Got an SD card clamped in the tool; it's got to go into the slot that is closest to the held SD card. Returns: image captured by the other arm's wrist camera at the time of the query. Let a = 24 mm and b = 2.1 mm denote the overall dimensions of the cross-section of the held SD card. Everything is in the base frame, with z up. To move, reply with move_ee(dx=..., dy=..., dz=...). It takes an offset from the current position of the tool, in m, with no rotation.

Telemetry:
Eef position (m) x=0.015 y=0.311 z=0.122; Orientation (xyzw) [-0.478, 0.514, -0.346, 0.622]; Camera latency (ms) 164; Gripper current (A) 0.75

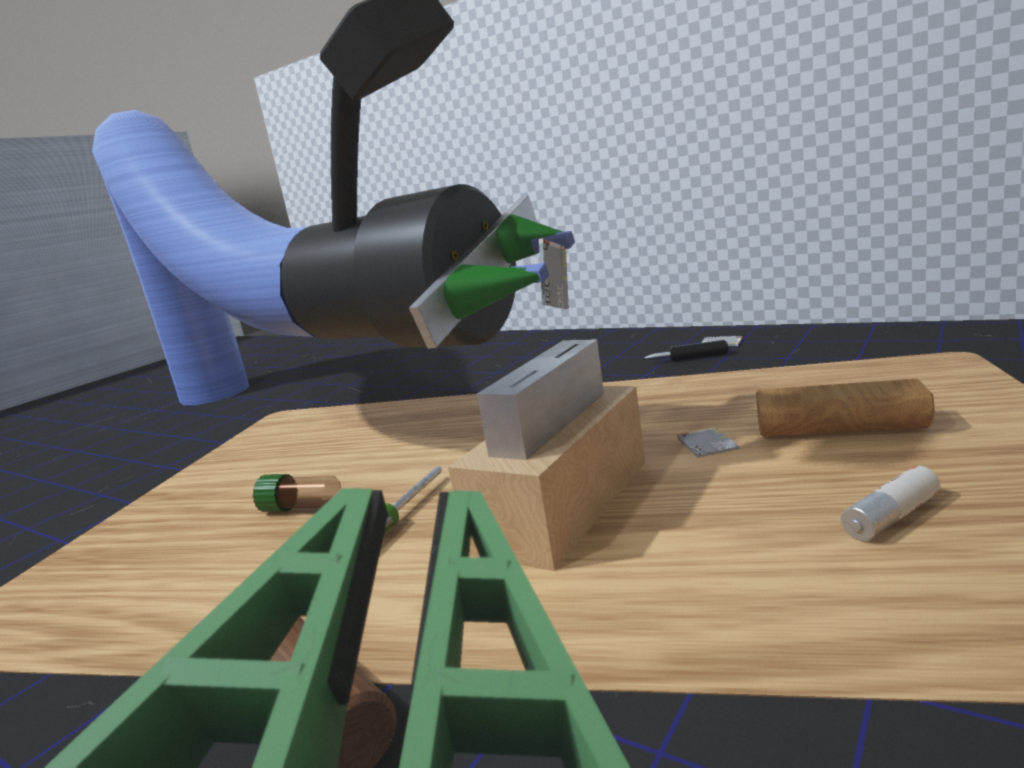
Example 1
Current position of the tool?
x=0.015 y=0.311 z=0.122
